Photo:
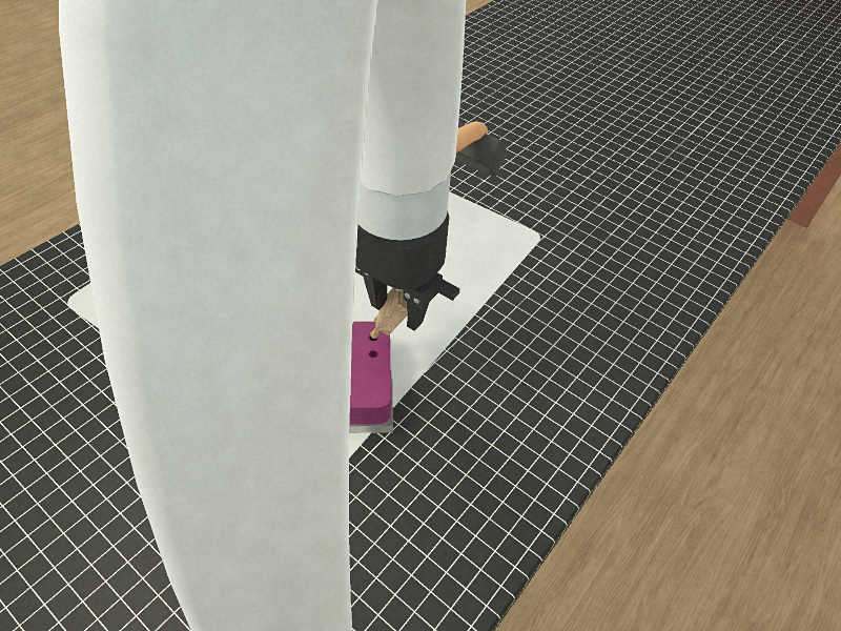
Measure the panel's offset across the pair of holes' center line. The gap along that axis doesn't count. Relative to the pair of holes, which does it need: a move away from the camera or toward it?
toward
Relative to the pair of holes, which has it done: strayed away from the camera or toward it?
away
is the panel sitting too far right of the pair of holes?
yes
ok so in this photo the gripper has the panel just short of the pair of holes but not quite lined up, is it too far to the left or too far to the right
too far to the right
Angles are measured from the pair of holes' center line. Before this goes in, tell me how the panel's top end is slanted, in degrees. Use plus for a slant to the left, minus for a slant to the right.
-31°
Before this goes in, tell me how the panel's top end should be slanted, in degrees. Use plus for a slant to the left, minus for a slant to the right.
+31°
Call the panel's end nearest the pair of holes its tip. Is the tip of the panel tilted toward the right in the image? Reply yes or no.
no
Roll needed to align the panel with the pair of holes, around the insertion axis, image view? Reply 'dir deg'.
ccw 10
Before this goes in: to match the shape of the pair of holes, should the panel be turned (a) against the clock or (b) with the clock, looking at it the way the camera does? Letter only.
a
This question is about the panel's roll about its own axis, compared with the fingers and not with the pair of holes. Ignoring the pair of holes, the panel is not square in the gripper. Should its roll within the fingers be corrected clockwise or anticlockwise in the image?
Clockwise
